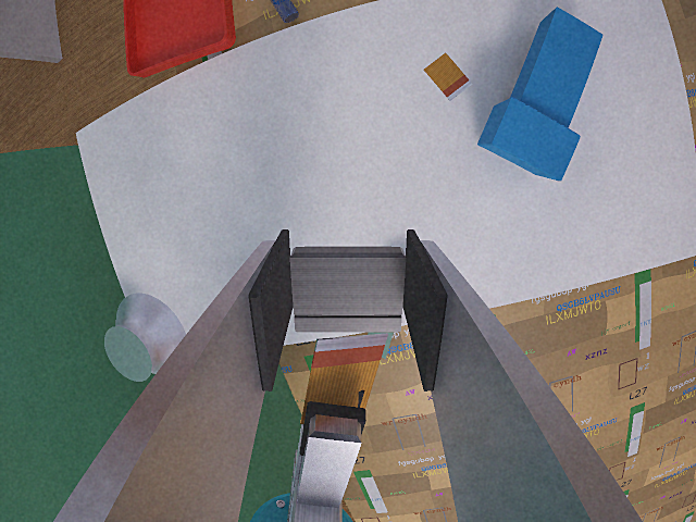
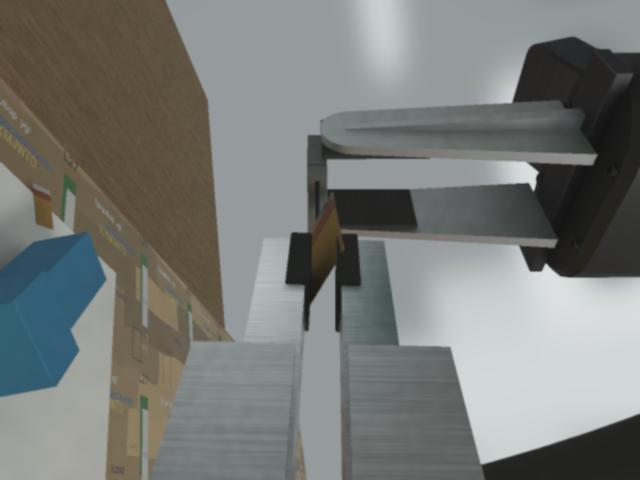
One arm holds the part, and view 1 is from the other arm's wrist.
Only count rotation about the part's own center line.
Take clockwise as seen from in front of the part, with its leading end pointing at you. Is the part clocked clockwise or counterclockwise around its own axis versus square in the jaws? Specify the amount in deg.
Counterclockwise, 26°
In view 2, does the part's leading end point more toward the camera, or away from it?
Away
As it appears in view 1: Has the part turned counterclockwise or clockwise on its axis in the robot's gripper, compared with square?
Counterclockwise
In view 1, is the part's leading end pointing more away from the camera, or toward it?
Toward
